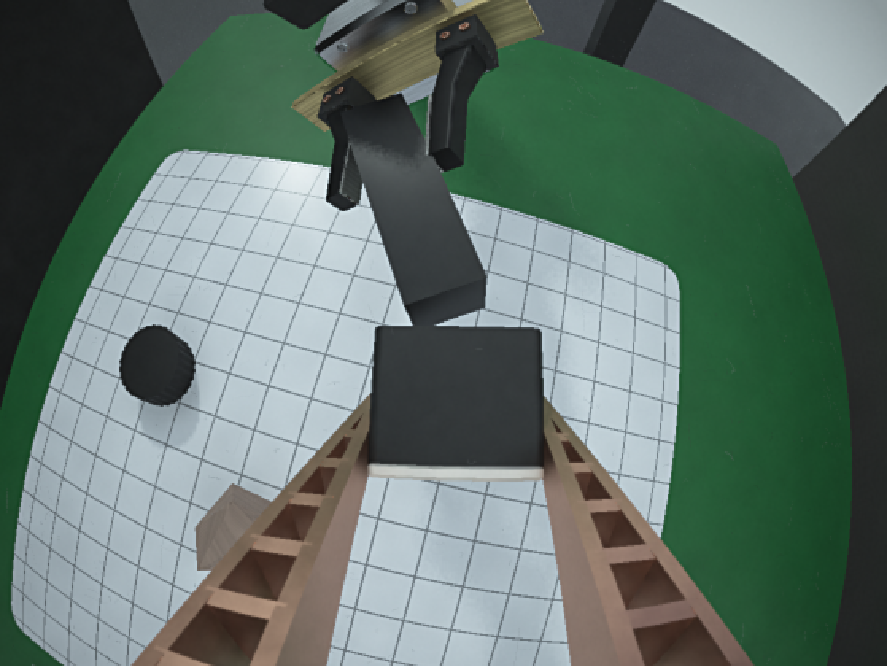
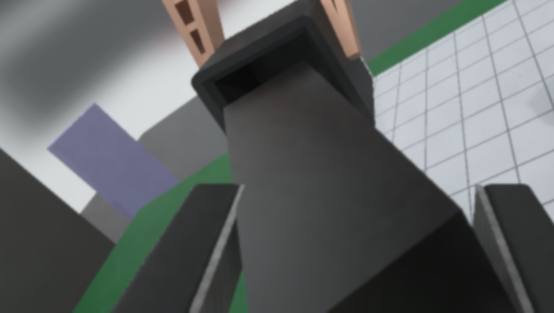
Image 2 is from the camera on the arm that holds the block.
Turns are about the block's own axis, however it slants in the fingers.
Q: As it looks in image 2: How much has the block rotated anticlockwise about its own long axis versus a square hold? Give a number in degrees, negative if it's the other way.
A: 29

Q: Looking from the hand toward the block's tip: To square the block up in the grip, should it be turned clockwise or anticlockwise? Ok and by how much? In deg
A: 29° clockwise

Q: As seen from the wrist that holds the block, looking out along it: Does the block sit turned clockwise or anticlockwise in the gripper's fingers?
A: anticlockwise
